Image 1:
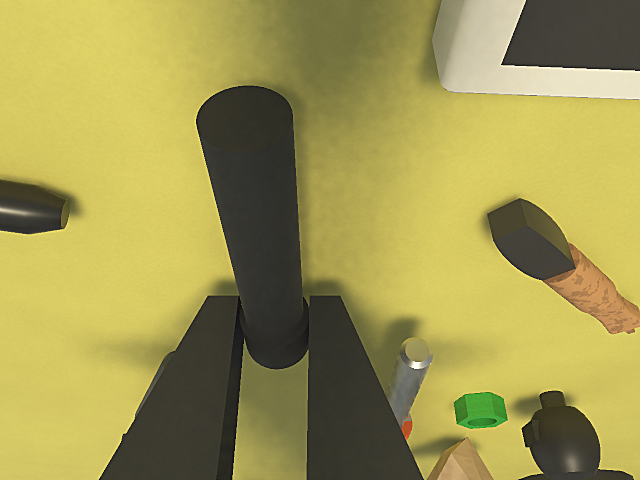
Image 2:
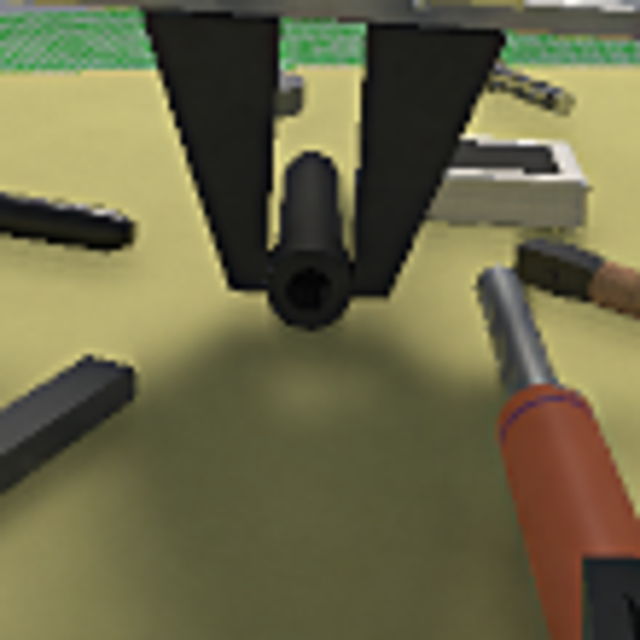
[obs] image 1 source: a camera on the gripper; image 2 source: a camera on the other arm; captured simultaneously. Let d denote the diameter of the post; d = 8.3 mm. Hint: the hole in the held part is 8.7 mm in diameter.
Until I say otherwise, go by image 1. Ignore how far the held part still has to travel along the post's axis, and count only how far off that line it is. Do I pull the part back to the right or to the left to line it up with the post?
right

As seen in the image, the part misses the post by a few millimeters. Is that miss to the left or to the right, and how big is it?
To the left, 34.6 mm

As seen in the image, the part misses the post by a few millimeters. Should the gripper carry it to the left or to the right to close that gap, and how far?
To the right, 34.6 mm
